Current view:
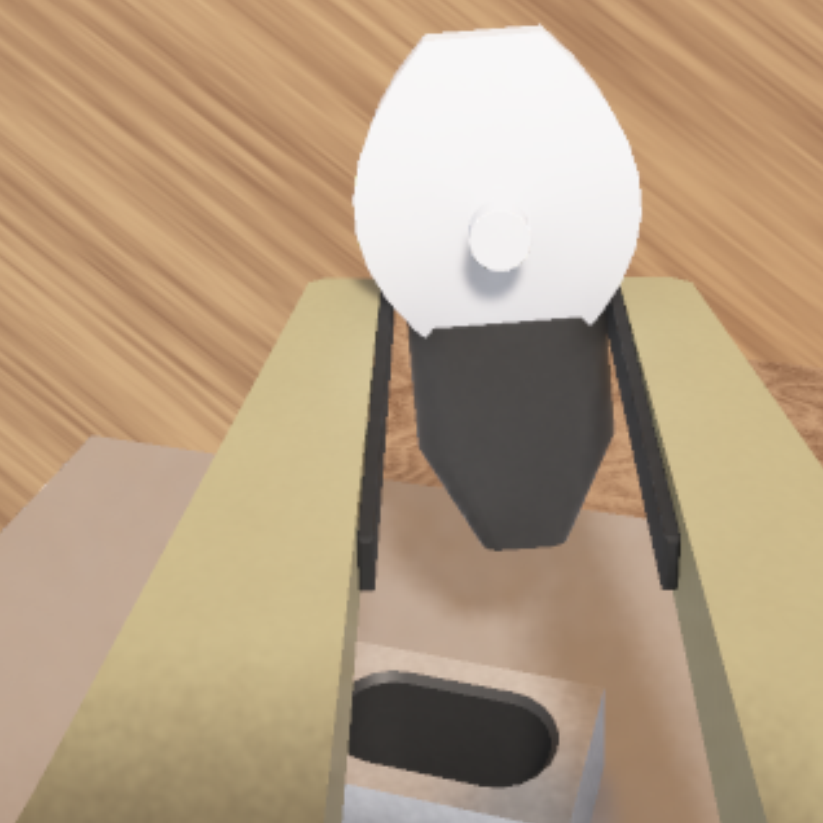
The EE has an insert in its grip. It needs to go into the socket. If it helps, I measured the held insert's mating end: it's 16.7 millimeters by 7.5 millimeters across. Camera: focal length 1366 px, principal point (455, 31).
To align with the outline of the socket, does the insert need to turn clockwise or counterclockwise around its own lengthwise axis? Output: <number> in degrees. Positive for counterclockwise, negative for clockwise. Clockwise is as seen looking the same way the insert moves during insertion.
-16
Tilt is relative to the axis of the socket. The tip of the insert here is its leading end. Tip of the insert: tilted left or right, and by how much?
Right by 3°
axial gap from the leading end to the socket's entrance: 11.9 mm
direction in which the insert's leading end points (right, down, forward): [0.08, 0.99, 0.13]
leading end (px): (524, 539)
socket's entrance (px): (442, 726)
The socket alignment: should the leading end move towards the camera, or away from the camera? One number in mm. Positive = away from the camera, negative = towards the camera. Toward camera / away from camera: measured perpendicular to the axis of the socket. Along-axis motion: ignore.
-7.9
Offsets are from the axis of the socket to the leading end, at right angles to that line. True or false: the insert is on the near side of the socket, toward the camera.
False
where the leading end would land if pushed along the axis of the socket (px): (527, 654)
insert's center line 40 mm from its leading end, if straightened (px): (514, 98)
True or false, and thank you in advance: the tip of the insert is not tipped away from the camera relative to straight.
True
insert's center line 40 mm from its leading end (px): (486, 79)
